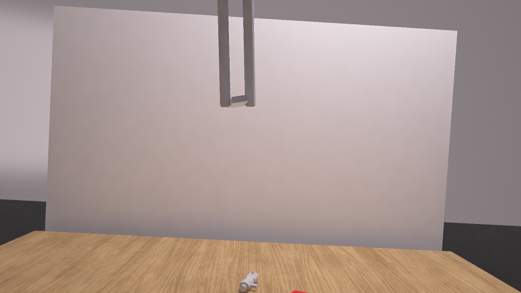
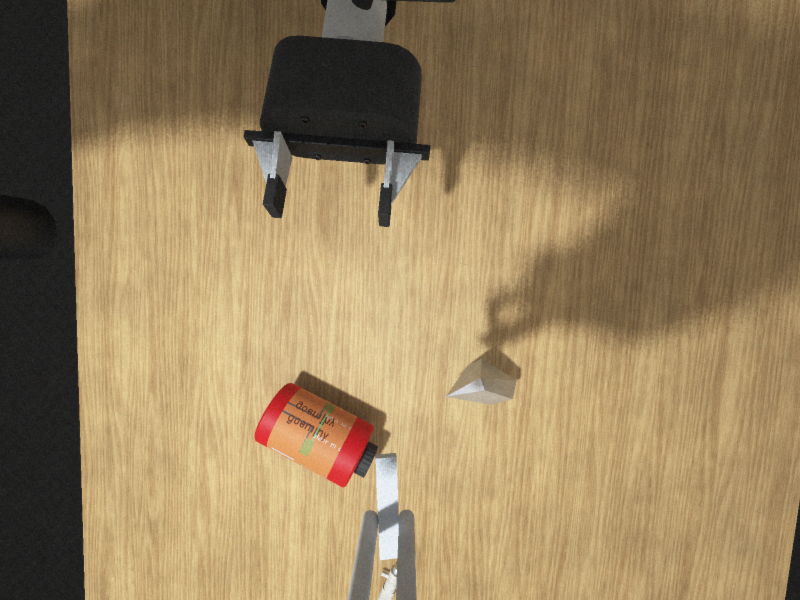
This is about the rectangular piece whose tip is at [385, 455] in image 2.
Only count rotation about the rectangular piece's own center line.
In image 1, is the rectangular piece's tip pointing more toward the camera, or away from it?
Toward
